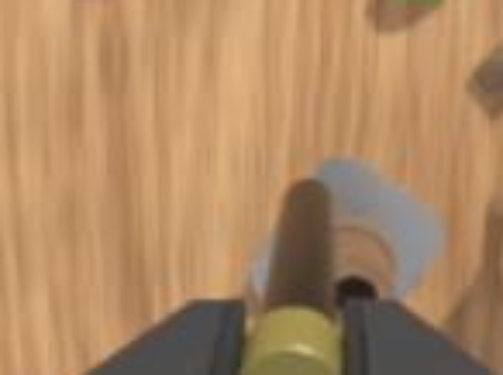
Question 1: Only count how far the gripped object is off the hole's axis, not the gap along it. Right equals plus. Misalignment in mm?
-10.8 mm

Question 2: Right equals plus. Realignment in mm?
10.8 mm

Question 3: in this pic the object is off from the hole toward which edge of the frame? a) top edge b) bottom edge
a

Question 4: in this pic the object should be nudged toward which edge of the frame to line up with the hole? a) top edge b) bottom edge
b

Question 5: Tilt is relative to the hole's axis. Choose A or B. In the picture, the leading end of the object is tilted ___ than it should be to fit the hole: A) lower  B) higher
B

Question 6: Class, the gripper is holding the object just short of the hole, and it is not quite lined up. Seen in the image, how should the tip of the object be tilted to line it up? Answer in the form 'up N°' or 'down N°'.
down 6°
